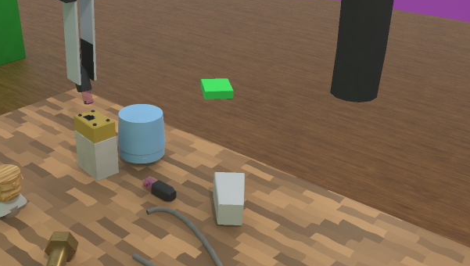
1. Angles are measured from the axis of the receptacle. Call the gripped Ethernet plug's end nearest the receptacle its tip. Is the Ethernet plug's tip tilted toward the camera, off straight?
Yes.

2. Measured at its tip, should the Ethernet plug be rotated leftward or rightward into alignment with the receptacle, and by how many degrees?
Leftward, 10°

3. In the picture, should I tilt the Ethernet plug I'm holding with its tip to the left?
Yes
